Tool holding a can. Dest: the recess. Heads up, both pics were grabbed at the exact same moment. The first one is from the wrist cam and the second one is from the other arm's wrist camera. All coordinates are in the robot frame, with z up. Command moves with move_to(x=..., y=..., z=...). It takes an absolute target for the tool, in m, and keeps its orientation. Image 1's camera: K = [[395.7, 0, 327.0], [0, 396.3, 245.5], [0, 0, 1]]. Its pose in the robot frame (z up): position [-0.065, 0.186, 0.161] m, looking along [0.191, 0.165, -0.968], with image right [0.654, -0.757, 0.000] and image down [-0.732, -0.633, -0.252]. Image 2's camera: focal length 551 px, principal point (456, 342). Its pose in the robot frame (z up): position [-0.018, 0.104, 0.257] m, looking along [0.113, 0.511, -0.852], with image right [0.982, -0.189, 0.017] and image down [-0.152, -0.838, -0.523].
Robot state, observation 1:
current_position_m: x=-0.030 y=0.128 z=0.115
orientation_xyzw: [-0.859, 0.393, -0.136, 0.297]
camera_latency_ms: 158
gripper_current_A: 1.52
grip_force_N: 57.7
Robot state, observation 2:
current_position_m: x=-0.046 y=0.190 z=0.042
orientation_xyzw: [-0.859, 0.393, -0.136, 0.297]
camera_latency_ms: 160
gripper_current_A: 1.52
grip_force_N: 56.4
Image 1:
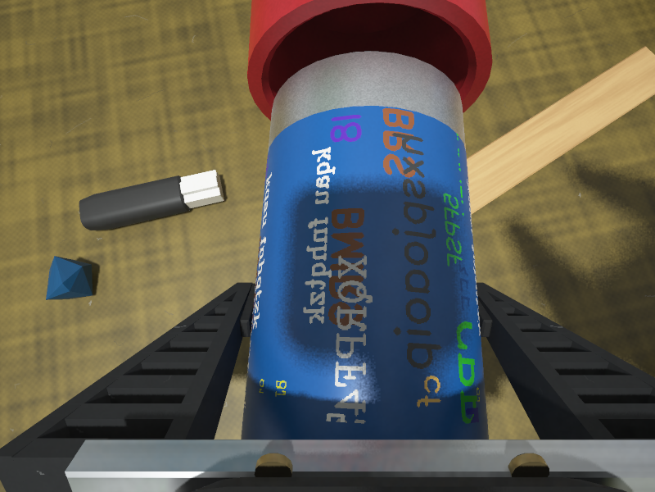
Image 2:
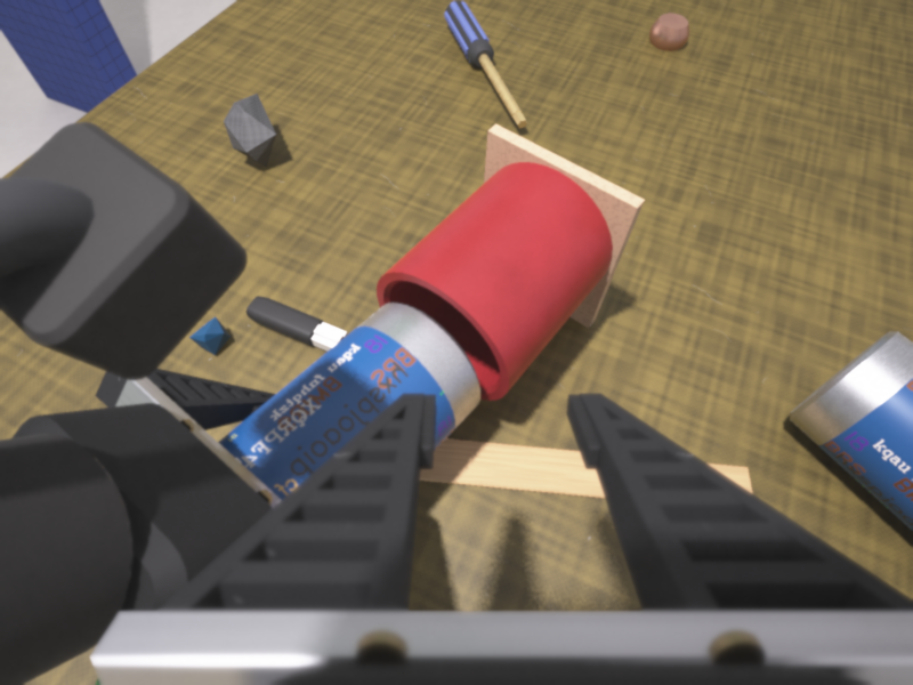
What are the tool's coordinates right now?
x=-0.046 y=0.190 z=0.042
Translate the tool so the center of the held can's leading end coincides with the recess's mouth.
move_to(x=-0.041, y=0.194, z=0.047)
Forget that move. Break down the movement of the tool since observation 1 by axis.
x=-0.016 y=0.062 z=-0.073
